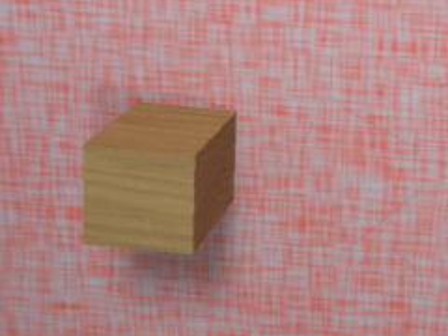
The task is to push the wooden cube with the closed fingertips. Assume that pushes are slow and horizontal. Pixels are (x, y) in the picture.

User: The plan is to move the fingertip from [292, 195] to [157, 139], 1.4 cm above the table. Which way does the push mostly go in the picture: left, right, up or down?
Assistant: left

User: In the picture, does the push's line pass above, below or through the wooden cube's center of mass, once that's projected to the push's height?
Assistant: Above it

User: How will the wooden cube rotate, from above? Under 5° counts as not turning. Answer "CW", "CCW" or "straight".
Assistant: CCW
